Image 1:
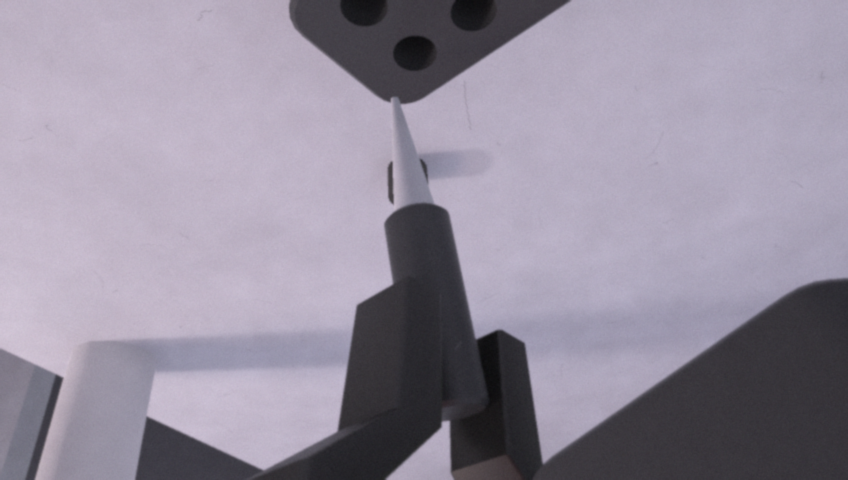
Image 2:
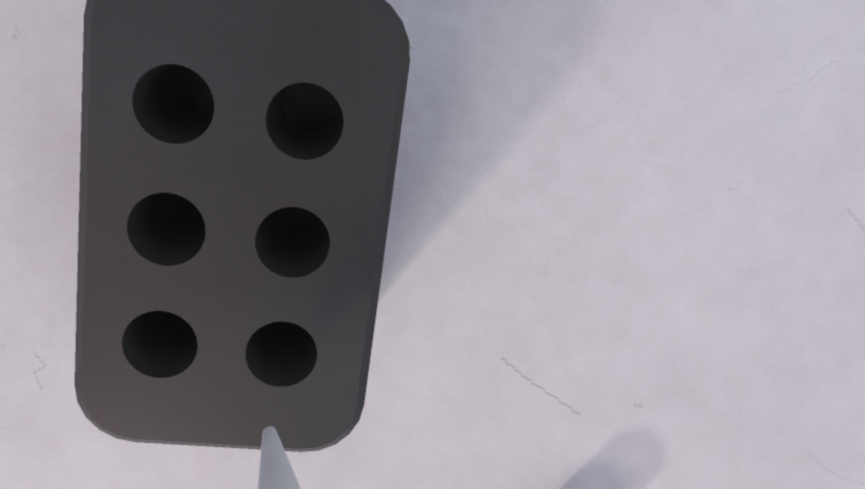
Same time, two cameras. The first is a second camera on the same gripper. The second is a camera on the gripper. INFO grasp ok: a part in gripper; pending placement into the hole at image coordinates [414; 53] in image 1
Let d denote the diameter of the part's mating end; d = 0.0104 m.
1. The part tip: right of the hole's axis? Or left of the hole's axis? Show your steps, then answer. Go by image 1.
Tip at [394, 99], hole at [414, 53]
Gap along the axis ≈ 12.5 mm
Pushed straight in, it lands at [393, 67]
Its miss has a component of 22.4 px left
Scale that way ≈ 3.69 px/mm
Offset = 22.4 / 3.69 = 6.1 mm
=> Left
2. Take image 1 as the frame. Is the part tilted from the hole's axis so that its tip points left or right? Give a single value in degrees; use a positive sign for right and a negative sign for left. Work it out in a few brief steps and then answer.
Tip at [394, 99]
50 mm back along its center line: [425, 269]
If it were straight, that would be at [401, 259]
The difference has a component of 23.4 px right
At about 4.51 px/mm, that's 23.4 / 4.51 = 5.2 mm
Its tail end leans asin(5.2 / 50) = 6° that way, so its tip points left
=> -6
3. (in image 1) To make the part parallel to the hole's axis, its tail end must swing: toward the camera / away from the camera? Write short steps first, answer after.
If it were straight, the part would be seen about 43° from end-on
It's seen about 50° from end-on
Its tail end leans 50 - 43 = 7° away from the camera, so its tip points toward the camera
=> Toward
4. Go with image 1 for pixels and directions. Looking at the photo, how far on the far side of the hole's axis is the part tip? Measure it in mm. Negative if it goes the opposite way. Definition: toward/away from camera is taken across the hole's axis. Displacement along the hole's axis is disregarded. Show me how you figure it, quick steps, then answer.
Image 1: tip at [394, 99], hole at [414, 53]
Image 2: tip at [269, 432], hole at [281, 354]
Let g be the gap along the axis, d the offset away from image 1's camera, and s the offset to the right in image 1
s ≈ -6.1 mm
In image 1 it looks 11.1 mm out along the axis: 0.63 g + 0.78 d + 0.02 s = 11.1
In image 2 it looks 0.1 mm across the axis (right is positive): 0.82 d + 0.58 s = 0.1
Solving: g = 12.3 mm, d = 4.4 mm
=> 4.4
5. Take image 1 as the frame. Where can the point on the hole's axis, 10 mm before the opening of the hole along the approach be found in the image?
[416, 78]
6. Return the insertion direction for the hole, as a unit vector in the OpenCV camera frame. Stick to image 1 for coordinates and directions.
[-0.06, -0.82, 0.57]
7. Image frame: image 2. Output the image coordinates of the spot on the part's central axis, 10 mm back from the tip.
[274, 468]
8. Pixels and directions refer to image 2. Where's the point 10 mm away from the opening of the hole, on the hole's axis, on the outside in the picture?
[277, 380]
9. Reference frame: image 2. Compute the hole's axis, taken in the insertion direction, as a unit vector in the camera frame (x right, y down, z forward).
[-0.13, -0.27, 0.96]
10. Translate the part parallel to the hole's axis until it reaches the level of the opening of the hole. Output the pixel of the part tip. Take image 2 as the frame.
[275, 395]
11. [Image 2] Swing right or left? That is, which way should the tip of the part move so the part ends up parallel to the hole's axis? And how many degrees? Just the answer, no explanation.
9° right
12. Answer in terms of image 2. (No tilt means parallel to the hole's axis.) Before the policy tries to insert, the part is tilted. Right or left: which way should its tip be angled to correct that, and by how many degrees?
Right, 9 degrees
